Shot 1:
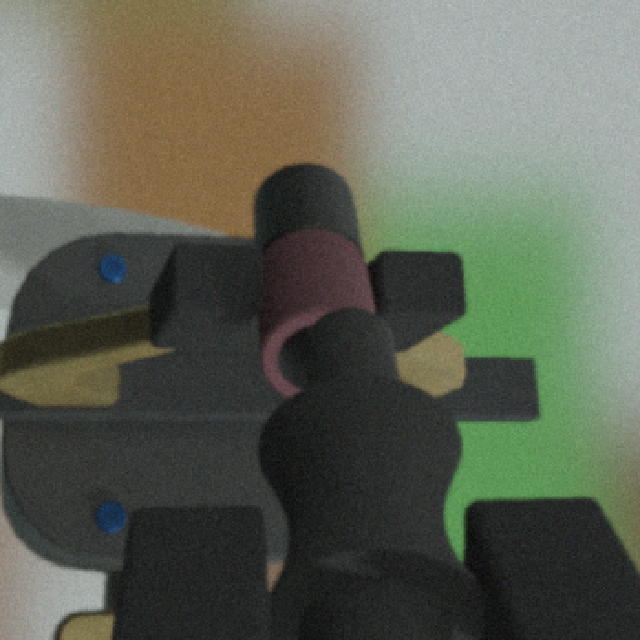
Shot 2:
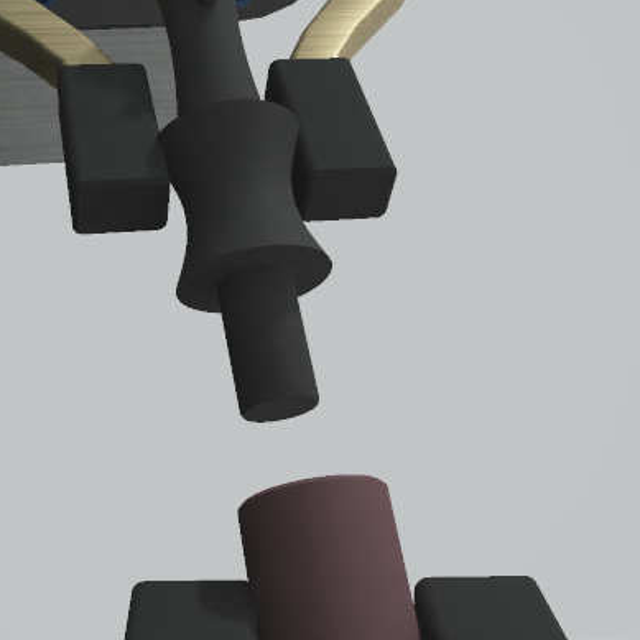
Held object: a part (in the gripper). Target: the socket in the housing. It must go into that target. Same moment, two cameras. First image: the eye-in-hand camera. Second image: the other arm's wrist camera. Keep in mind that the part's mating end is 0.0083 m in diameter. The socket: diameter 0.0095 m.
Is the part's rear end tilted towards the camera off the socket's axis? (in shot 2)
yes

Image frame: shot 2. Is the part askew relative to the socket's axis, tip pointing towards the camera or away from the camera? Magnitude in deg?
2 degrees away

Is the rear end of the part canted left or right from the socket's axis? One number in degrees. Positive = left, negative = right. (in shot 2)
1

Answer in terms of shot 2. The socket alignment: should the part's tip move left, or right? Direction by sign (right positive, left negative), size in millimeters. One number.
1.4

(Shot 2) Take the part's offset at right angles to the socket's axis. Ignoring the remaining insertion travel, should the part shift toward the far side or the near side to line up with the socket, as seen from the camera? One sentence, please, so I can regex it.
It should shift toward the near side.

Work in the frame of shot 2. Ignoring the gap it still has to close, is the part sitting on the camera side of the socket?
No
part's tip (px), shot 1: (349, 340)
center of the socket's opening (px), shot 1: (320, 359)
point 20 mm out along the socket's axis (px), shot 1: (336, 494)
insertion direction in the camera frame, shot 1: [0.00, -0.51, 0.86]
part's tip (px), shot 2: (280, 409)
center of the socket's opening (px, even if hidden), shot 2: (311, 496)
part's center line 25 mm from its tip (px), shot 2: (237, 196)
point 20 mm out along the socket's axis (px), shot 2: (273, 290)
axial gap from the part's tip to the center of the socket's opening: 12.2 mm
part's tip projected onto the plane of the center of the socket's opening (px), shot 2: (301, 528)
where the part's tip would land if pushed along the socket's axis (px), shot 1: (338, 266)

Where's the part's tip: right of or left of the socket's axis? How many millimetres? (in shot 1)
3.1 mm right

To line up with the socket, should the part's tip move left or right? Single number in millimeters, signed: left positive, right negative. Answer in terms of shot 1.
3.1
